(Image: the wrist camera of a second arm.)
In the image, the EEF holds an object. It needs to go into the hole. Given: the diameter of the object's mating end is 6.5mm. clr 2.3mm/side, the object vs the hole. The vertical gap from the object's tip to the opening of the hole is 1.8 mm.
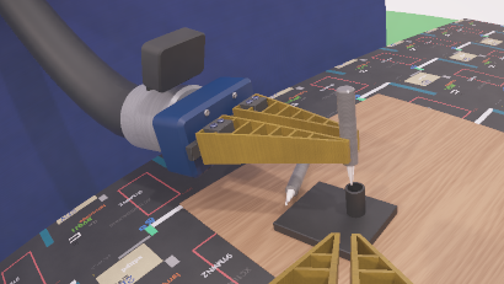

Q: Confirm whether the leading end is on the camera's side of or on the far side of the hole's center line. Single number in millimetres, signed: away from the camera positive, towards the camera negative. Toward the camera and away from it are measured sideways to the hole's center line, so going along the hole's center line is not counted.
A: 1
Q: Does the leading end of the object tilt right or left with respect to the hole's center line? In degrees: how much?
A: 0°
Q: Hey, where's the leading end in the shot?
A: [351, 184]
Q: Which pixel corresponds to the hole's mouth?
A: [354, 187]
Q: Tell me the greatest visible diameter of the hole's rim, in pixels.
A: 15 px
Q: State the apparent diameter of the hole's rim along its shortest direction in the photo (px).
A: 9 px
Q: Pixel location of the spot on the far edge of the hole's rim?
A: [354, 182]
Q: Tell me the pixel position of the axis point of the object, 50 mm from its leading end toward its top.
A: [347, 121]
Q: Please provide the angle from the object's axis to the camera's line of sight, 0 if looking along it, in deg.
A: 56°
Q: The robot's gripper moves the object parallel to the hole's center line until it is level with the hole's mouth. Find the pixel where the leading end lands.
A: [351, 186]
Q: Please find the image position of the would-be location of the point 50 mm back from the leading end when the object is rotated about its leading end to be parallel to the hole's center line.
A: [347, 121]
